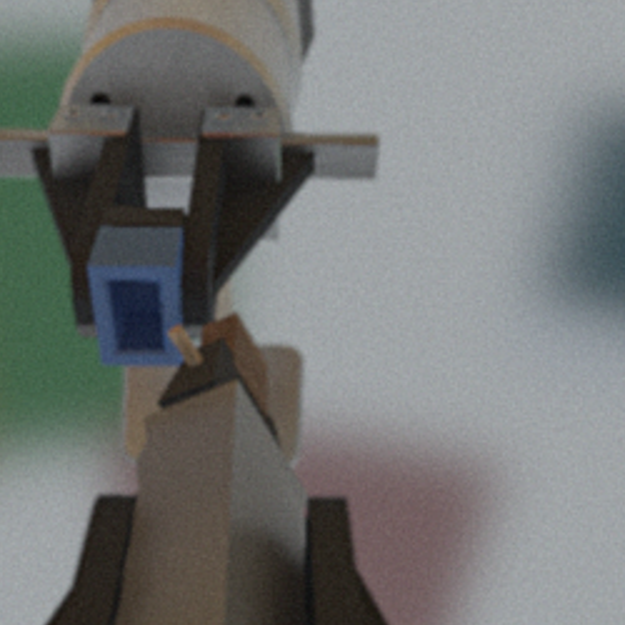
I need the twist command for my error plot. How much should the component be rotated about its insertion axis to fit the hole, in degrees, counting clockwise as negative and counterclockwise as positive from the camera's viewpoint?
-26.4°

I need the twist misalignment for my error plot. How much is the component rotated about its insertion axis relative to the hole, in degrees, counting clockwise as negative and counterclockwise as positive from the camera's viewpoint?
26.4°

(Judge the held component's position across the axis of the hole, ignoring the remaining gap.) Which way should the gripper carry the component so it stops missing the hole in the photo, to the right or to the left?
It should carry it to the left.

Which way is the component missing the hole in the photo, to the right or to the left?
It's missing it to the right.

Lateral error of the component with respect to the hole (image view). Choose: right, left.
Right

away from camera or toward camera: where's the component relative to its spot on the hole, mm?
away from camera, 2 mm

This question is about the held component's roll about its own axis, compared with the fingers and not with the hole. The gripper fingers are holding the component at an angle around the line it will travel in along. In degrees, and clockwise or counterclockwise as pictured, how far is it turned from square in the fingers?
26.4 degrees, counterclockwise
